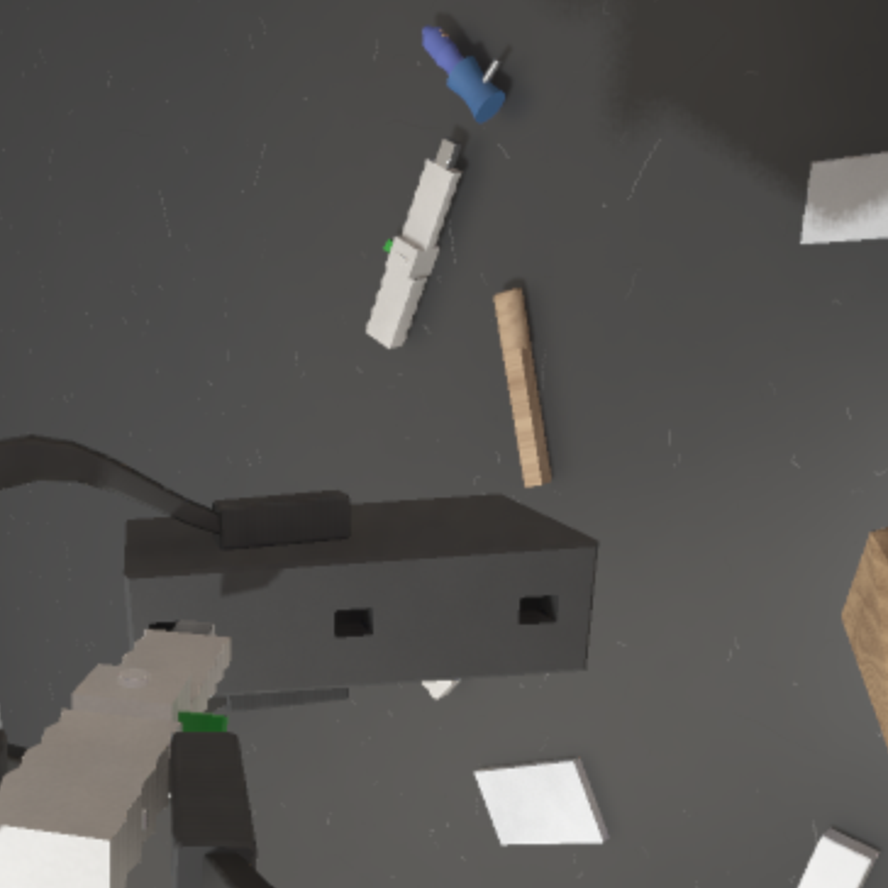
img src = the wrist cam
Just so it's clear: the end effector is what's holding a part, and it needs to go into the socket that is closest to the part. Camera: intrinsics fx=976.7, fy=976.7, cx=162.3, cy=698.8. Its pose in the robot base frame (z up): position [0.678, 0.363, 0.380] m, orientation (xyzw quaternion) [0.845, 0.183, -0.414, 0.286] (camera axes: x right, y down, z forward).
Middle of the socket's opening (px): (169, 635)
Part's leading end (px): (197, 633)
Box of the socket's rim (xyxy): [148, 620, 189, 650]
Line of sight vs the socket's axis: 17.6 degrees
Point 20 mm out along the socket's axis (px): (172, 669)
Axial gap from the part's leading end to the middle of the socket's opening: 7.1 mm
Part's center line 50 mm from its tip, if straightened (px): (217, 736)
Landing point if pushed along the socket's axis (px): (195, 622)

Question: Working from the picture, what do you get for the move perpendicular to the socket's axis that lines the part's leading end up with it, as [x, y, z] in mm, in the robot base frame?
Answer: [-2.1, -3.0, 4.6]

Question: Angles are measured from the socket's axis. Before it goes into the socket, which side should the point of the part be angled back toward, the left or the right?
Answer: It should be angled back toward the left.

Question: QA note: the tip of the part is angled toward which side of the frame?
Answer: Right

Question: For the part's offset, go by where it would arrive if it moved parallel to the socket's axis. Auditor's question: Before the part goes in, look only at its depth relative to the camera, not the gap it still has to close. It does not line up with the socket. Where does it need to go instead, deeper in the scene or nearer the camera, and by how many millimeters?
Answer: Deeper in the scene, 2.0 mm

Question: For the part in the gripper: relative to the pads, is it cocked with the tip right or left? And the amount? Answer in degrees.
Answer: Right, 13.8 degrees

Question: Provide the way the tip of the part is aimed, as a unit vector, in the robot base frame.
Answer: [-0.60, -0.28, -0.75]

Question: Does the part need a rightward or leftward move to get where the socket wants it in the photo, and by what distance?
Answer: Leftward, 5.5 mm

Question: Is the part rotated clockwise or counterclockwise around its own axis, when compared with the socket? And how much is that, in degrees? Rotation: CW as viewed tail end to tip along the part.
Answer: Clockwise, 5.1 degrees
